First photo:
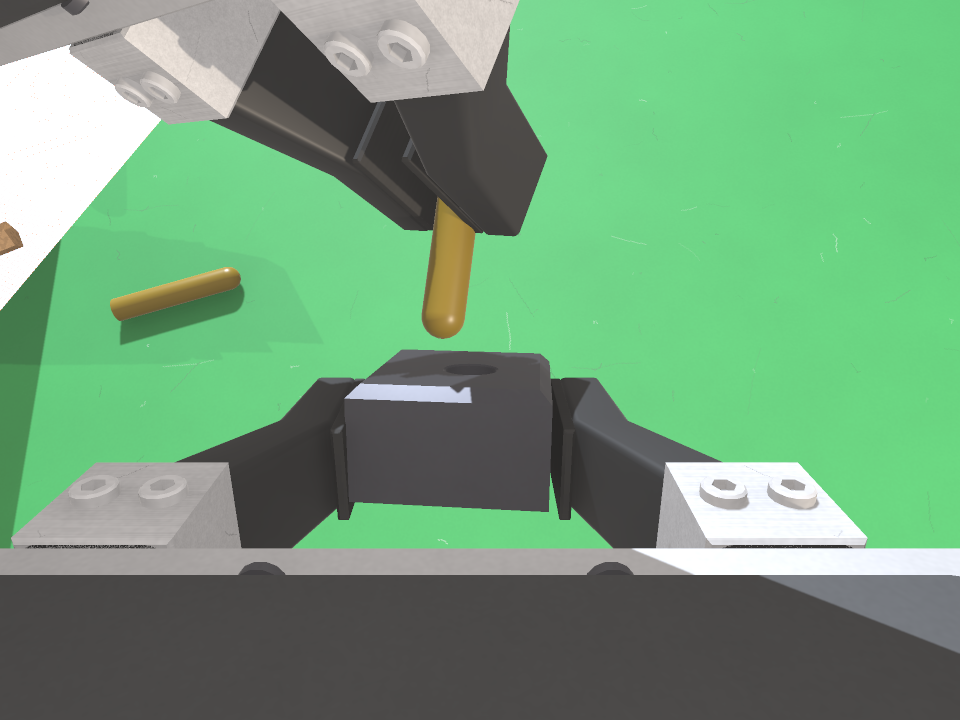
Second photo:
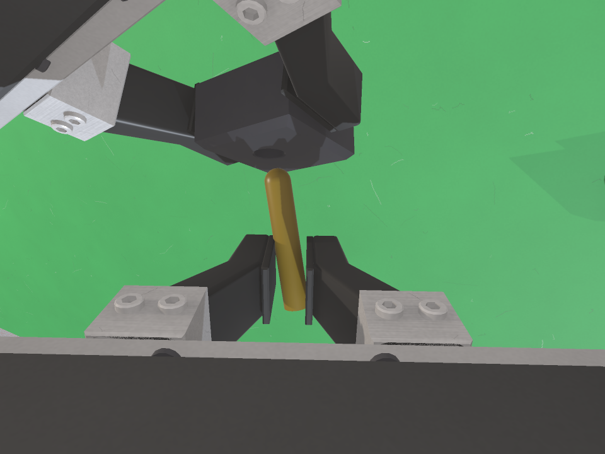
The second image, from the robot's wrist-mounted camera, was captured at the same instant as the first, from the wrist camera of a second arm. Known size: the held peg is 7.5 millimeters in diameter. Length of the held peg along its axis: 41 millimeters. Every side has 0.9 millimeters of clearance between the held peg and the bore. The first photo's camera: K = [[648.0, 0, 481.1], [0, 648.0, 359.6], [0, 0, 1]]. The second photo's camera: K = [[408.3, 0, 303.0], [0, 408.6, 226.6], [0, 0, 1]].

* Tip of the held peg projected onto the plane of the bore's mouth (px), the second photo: (275, 147)

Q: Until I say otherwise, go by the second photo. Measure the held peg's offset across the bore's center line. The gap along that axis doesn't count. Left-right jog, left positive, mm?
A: 1.9 mm

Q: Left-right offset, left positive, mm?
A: -1.9 mm

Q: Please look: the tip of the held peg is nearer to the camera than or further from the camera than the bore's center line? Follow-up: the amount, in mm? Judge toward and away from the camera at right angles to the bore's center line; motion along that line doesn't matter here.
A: 5.8 mm nearer

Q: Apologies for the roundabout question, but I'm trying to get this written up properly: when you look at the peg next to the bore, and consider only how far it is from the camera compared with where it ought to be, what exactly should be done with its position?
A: Move it farther from the camera

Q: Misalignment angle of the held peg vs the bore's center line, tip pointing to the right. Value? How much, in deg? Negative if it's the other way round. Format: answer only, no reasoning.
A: -9

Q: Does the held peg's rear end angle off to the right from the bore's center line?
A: Yes
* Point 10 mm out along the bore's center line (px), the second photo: (269, 187)
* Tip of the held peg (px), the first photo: (440, 337)
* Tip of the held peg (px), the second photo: (275, 168)

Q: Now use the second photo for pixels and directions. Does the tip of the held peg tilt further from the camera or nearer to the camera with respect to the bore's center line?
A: Nearer

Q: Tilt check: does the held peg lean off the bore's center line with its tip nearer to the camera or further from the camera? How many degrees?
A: 19 degrees nearer
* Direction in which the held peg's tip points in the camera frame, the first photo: [-0.12, 0.98, -0.15]
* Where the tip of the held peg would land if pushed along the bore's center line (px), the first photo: (440, 372)
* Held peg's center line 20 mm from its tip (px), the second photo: (286, 237)
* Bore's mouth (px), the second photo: (269, 154)
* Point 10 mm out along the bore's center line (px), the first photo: (471, 313)
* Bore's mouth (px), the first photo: (470, 369)

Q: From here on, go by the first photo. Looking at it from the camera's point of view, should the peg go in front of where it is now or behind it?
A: behind

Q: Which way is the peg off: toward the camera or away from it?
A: Toward the camera, 2.8 mm.
